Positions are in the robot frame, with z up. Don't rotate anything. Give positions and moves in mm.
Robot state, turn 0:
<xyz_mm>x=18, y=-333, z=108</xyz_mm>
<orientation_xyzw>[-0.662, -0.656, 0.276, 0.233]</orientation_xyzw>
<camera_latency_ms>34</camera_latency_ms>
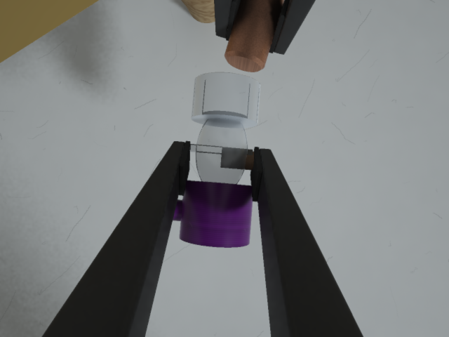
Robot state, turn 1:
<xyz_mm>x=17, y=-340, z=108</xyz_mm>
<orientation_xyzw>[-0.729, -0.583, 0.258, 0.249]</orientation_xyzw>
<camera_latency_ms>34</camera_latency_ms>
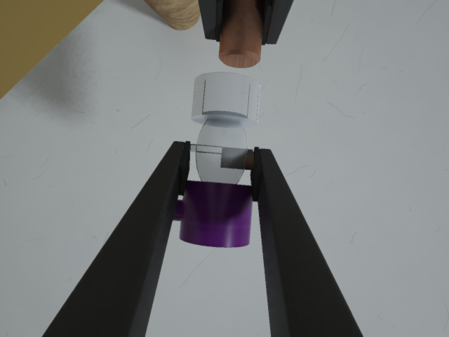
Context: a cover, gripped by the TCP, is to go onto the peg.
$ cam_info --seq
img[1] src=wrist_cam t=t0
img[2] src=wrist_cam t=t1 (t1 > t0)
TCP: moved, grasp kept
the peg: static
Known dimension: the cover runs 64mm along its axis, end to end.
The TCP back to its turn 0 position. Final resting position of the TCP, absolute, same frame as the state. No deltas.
x=18, y=-333, z=108
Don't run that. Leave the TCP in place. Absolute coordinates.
x=17, y=-340, z=108
